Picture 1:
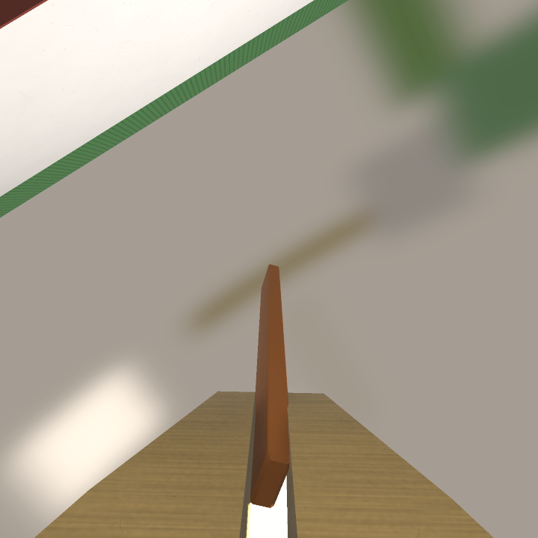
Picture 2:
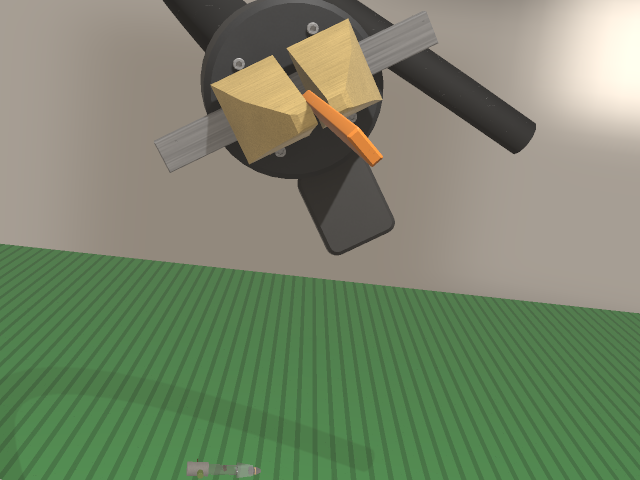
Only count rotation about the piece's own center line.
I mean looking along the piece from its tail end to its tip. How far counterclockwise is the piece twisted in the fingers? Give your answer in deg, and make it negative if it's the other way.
-16
